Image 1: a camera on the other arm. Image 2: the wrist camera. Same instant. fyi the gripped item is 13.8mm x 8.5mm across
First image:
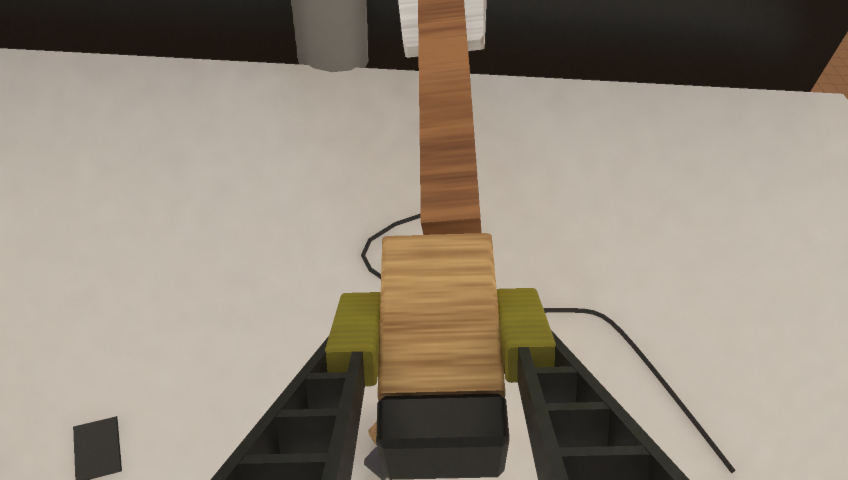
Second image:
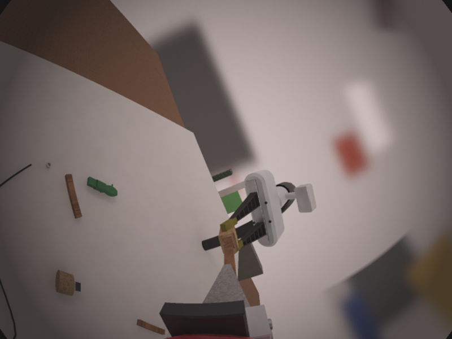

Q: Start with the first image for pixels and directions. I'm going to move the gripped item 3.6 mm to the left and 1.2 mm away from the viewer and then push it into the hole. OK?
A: No. Roll the gripped item 5.3° anticlockwise, as seen from its rear end. Then make that move, and slide it straight in.
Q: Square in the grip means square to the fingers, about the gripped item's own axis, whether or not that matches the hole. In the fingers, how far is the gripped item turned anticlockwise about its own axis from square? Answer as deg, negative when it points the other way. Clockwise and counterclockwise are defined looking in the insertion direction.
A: 0.0
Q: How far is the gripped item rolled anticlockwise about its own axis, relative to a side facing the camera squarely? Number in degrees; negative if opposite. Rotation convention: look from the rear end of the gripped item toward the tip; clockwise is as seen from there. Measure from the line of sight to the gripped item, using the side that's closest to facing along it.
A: -3.8
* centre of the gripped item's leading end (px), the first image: (451, 231)
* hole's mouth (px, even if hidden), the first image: (437, 259)
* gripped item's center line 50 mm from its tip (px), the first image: (445, 85)
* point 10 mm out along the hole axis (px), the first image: (436, 226)
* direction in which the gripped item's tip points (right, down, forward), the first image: [0.01, 0.82, -0.58]
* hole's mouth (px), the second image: (228, 243)
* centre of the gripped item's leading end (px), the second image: (228, 243)
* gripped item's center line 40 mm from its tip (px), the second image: (229, 259)
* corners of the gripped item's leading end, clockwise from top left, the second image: (224, 238), (231, 237), (233, 248), (226, 249)
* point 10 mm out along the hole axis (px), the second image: (228, 247)
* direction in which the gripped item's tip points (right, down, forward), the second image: [-0.01, 0.01, 1.00]
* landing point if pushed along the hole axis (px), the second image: (228, 240)
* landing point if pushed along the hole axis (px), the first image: (453, 256)
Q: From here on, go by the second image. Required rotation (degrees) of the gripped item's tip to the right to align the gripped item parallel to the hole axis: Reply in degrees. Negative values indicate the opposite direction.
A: 1.9
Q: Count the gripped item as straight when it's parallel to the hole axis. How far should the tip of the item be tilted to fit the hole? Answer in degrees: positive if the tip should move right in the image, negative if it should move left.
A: +1.9°
